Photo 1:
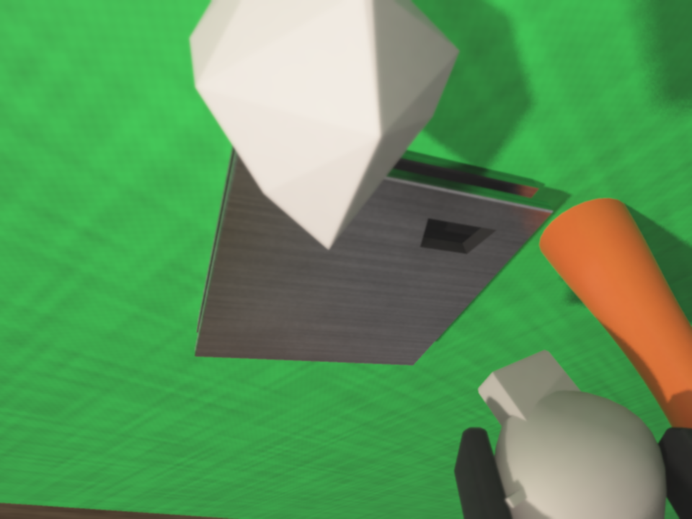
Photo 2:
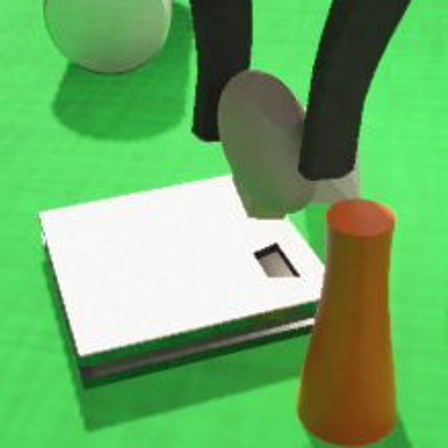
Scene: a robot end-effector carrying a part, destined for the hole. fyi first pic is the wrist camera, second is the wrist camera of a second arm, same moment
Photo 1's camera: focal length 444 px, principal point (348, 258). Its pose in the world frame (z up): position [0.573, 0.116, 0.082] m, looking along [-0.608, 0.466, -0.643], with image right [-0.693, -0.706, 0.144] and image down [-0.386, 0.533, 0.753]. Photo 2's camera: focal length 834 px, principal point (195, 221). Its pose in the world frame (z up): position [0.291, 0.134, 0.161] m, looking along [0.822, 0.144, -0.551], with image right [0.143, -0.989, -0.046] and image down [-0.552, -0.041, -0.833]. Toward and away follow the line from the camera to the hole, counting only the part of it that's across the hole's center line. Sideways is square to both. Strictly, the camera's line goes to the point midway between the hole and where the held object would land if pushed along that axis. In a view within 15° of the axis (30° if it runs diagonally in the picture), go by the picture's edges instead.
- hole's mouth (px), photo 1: (453, 237)
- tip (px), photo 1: (508, 370)
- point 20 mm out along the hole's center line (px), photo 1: (481, 305)
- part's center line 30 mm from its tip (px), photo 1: (610, 508)
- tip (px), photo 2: (255, 197)
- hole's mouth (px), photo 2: (274, 262)
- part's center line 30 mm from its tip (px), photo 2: (272, 117)
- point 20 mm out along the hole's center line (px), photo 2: (274, 205)
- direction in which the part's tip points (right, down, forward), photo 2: [-0.08, 0.62, 0.78]
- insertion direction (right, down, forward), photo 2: [0.05, 0.83, 0.55]
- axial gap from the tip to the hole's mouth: 30 mm
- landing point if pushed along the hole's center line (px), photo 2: (256, 286)
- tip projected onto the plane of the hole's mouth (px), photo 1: (465, 266)

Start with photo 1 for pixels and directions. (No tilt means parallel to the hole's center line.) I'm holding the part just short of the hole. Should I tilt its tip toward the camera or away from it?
Away from the camera.

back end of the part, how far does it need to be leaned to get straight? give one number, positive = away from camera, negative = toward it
-13°

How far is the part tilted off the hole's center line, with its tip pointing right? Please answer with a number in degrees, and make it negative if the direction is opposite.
-15

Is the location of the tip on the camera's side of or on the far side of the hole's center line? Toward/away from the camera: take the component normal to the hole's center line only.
far side

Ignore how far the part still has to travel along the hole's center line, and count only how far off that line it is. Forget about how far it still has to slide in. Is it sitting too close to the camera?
No

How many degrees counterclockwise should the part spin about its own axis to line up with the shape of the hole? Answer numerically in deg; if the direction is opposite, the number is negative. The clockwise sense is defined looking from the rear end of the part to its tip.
0

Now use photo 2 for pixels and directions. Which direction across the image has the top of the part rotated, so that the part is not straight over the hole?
Right

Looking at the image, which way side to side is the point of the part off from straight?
Left
